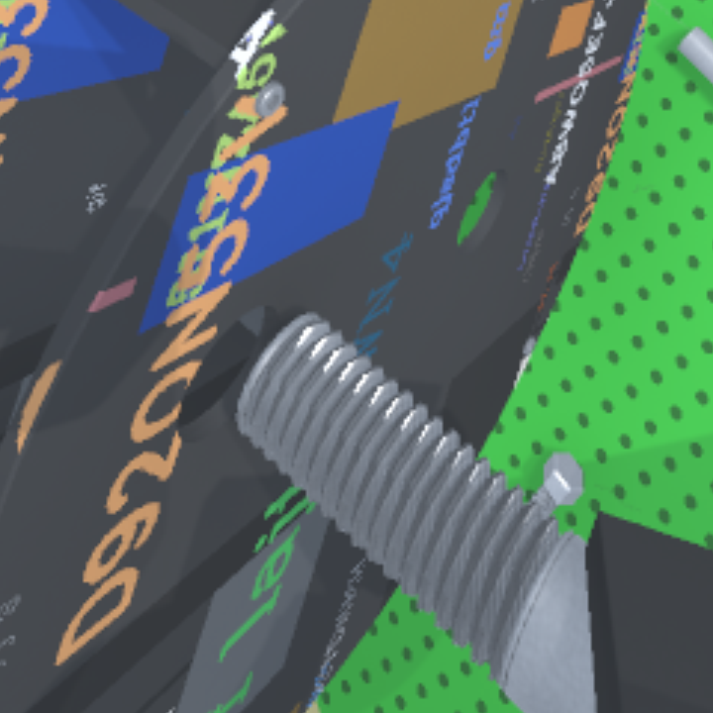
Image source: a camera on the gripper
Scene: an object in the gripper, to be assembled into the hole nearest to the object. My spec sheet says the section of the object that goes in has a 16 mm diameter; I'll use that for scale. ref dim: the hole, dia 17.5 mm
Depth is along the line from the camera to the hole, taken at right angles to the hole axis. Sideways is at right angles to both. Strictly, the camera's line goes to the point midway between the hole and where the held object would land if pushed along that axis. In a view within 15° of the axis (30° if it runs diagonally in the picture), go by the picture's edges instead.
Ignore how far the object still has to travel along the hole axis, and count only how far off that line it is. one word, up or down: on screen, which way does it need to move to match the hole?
down
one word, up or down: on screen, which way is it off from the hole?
up
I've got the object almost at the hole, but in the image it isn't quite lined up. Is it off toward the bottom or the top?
top
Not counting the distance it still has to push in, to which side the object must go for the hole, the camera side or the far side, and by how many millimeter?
To the camera side, 2.2 mm.
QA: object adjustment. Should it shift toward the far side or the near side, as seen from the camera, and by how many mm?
Near side, 2.2 mm
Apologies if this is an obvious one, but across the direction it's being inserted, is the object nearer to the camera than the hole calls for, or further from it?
further
